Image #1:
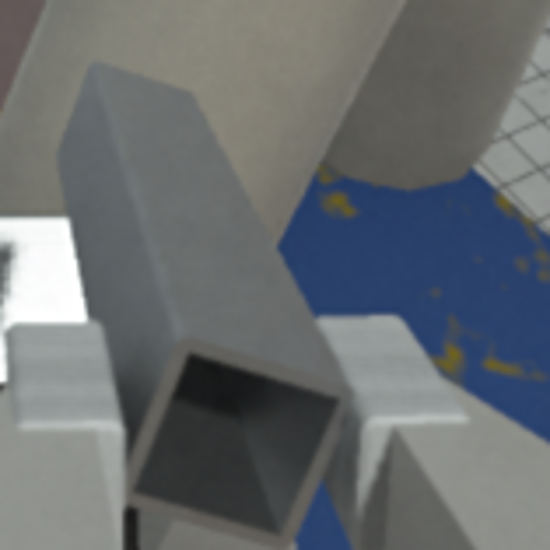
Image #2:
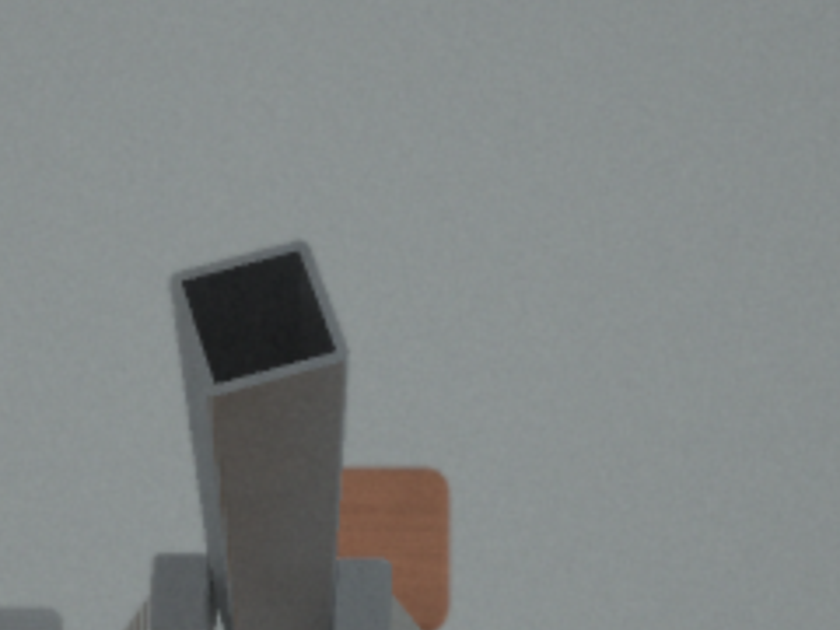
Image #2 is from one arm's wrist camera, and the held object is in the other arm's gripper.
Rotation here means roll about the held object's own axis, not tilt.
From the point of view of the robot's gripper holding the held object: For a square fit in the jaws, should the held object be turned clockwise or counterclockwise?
counterclockwise

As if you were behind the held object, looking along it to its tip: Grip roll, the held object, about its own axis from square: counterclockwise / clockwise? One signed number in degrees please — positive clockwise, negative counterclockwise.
19.1
